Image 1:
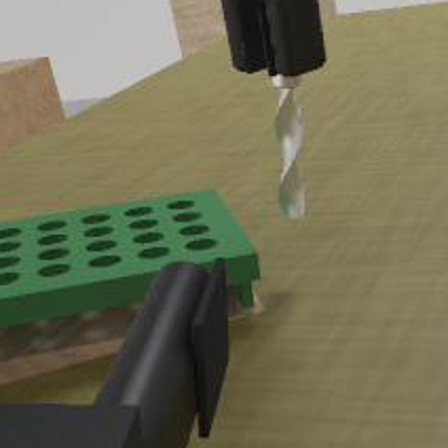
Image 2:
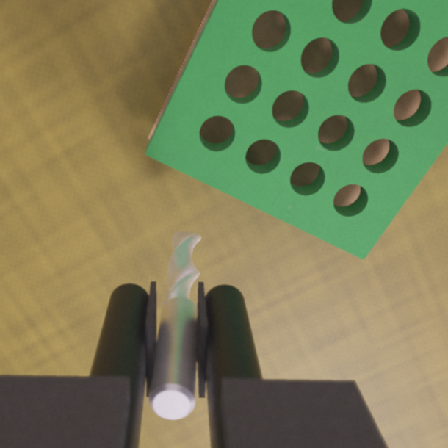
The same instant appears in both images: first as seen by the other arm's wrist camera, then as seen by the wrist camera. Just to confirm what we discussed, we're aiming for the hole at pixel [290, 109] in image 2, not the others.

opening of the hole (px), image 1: (148, 237)
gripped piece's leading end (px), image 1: (292, 214)
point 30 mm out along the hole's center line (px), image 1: (132, 137)
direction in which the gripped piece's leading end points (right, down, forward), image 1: [0.03, 0.93, 0.37]
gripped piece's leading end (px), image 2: (186, 237)
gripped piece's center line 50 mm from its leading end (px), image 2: (177, 343)
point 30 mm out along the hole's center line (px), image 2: (313, 139)
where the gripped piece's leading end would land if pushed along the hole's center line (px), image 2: (186, 234)
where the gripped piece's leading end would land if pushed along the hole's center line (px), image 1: (293, 222)

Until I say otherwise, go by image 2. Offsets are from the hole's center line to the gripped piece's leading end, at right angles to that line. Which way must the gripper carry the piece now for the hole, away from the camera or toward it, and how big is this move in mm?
Toward the camera, 25 mm.

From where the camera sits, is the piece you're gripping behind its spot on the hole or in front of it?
Behind

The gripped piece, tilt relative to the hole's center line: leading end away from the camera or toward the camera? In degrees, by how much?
toward, 1°
